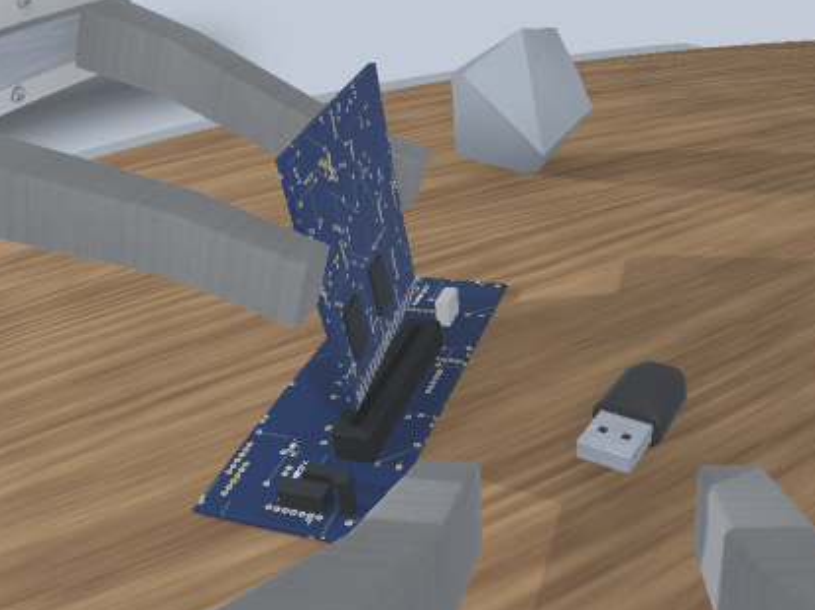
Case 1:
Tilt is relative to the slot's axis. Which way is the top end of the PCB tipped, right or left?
It's tipped left.
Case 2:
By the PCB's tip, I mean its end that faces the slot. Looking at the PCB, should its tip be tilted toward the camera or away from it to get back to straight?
toward
